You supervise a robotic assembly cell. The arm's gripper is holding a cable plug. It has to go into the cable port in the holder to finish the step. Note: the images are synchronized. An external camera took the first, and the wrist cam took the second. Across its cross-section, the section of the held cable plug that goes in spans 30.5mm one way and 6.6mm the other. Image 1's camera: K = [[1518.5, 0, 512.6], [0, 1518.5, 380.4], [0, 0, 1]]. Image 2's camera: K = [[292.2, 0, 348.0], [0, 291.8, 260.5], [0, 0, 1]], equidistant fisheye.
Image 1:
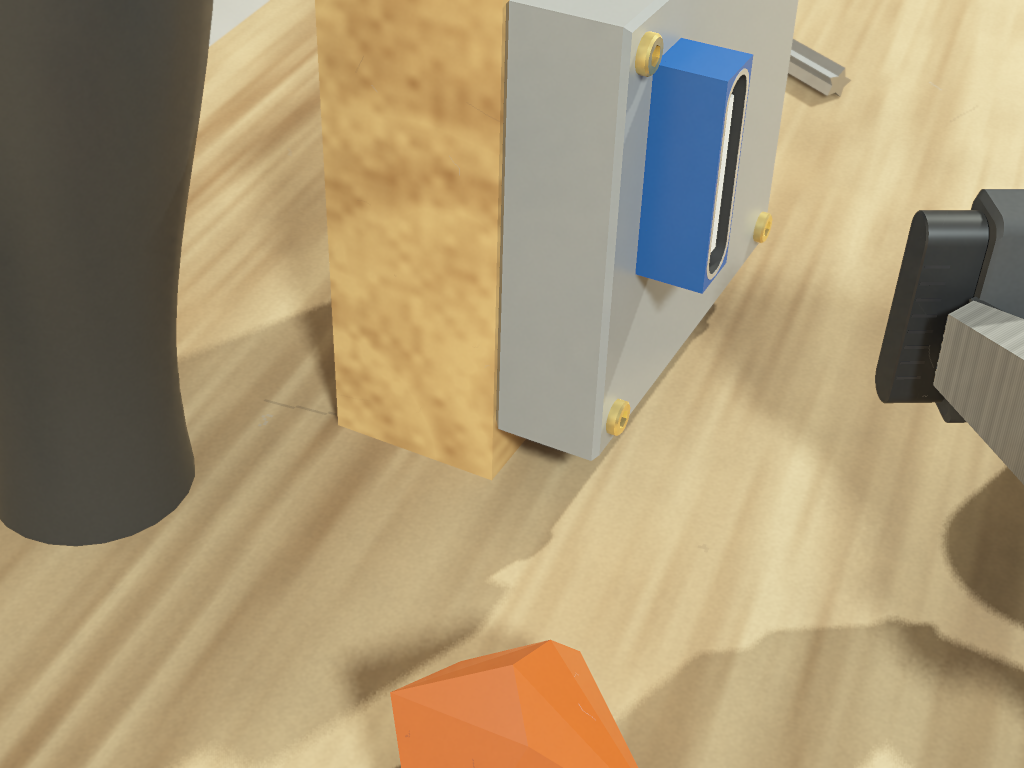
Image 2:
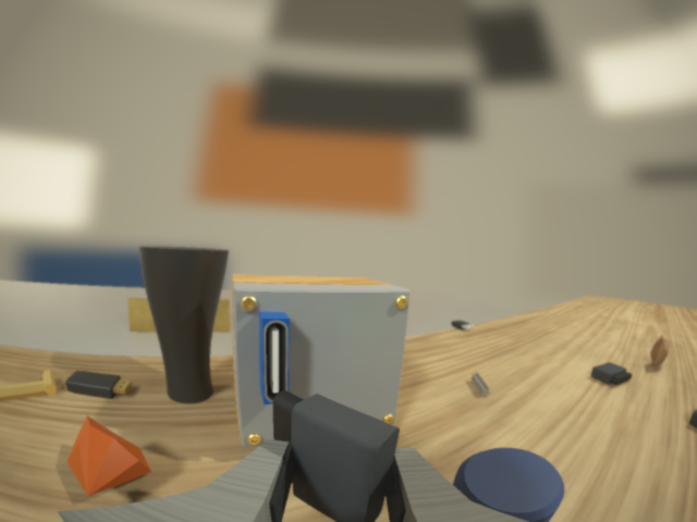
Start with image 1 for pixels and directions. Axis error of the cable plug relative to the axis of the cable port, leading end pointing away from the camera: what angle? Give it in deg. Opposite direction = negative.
-29

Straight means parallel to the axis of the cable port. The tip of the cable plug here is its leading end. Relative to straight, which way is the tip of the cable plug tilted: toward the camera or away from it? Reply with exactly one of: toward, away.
toward

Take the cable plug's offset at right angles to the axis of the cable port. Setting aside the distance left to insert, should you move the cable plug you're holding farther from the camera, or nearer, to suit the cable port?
Nearer

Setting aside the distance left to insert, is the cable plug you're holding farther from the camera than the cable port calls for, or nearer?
Farther

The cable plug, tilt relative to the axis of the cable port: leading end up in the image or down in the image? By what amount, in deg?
15° down

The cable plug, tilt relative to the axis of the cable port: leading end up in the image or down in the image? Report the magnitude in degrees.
15° down

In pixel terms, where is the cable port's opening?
x=727, y=177

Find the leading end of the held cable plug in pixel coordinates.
x=899, y=310

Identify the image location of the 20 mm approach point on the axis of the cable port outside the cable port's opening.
x=864, y=214

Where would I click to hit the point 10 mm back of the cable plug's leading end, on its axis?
x=969, y=309

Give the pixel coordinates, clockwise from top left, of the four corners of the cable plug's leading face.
x=915, y=202, x=930, y=228, x=884, y=411, x=871, y=383

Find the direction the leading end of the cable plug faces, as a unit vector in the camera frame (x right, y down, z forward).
[-1.00, 0.01, -0.10]

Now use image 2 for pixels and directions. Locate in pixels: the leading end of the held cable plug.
x=281, y=435

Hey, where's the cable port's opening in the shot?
x=275, y=363

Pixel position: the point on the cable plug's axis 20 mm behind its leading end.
x=338, y=468

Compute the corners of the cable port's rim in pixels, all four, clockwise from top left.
x=266, y=322, x=286, y=322, x=285, y=399, x=267, y=401

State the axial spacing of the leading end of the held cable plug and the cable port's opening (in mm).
27.9

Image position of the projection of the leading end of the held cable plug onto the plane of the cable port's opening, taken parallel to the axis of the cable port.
x=266, y=391

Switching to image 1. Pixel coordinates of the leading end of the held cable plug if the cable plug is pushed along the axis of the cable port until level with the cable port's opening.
x=709, y=256

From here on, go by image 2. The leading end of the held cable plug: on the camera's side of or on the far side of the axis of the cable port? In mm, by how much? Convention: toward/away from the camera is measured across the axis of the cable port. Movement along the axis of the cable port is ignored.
9.5 mm to the far side

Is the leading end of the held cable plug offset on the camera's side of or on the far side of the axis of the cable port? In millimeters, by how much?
9.5 mm to the far side
